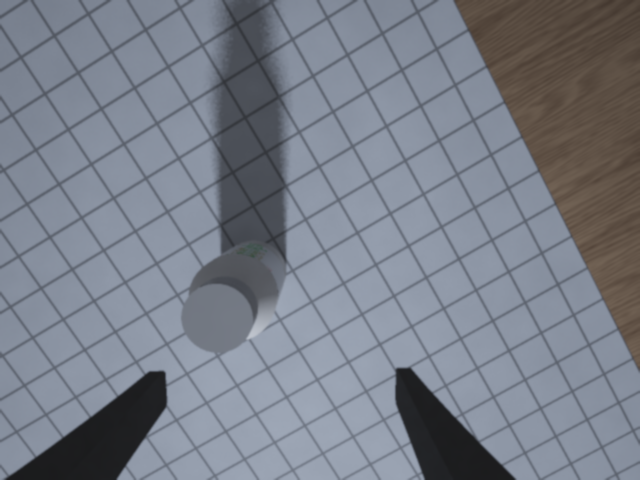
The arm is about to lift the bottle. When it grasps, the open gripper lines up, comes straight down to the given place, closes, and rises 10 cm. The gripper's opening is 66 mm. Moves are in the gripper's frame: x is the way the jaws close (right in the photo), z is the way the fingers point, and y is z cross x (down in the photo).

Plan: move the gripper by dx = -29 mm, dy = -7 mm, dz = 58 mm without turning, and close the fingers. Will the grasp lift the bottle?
Yes
